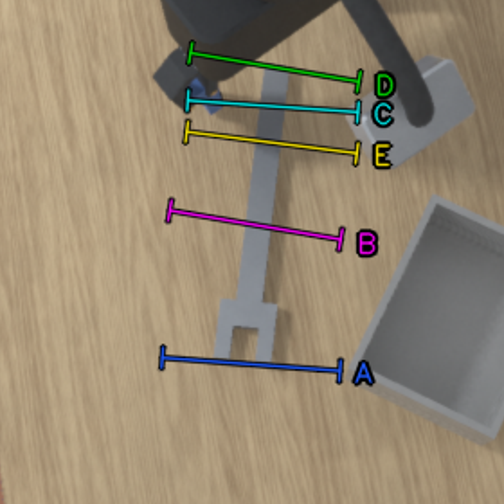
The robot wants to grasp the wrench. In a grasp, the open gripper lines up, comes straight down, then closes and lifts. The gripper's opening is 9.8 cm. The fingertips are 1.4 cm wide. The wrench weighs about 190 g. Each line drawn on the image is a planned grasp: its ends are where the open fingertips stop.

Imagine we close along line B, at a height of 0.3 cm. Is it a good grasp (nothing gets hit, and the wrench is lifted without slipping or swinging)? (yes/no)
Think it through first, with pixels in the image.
Open fingertips: (169, 210) and (340, 239)
Way in: clear.
The fingers overlap it by 0.5 cm from their tips.
Width at the pads: 1.4 cm
Once gripped, the pads press on it head-on.
Weight: about 190 g
Center of mass: (258, 224), 0.1 cm horizontally from the middle of where it's gripped
The pads can hold that.
Answer: yes
